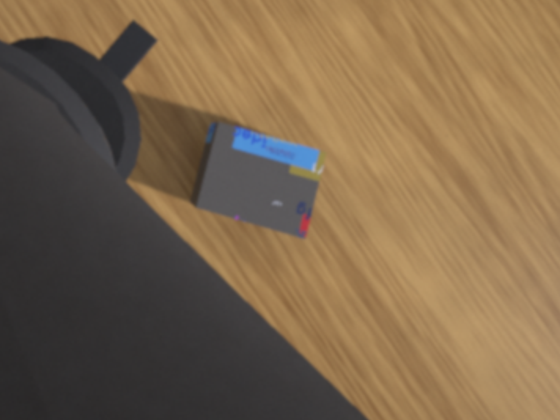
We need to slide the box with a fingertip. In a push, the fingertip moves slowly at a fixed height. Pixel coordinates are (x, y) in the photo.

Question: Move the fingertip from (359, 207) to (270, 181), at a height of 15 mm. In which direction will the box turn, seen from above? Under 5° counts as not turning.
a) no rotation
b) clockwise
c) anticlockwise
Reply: a
